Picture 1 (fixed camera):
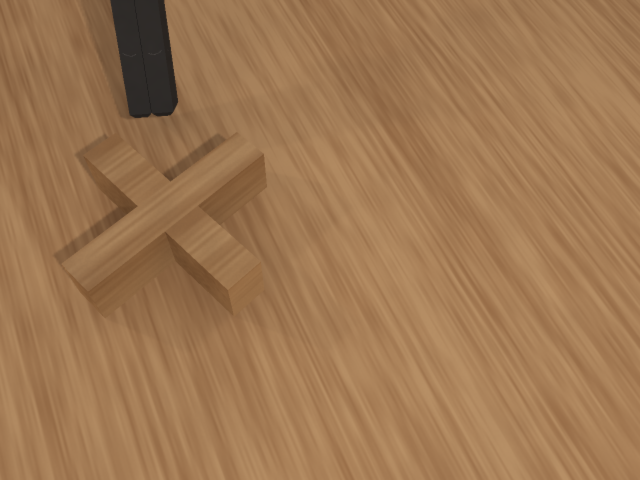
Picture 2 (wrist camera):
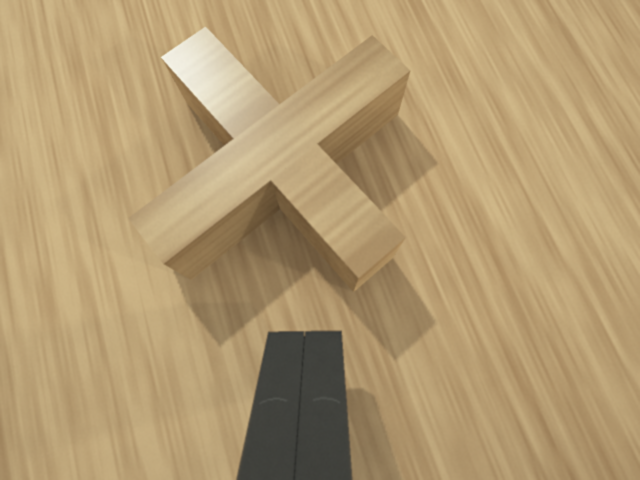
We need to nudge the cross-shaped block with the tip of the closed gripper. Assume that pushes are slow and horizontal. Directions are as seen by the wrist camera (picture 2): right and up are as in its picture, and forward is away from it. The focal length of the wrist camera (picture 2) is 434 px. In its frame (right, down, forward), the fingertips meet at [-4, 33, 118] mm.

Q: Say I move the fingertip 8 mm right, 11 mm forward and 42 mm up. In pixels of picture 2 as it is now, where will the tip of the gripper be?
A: [335, 209]

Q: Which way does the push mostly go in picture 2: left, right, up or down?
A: up

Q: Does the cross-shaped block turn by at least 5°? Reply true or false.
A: true
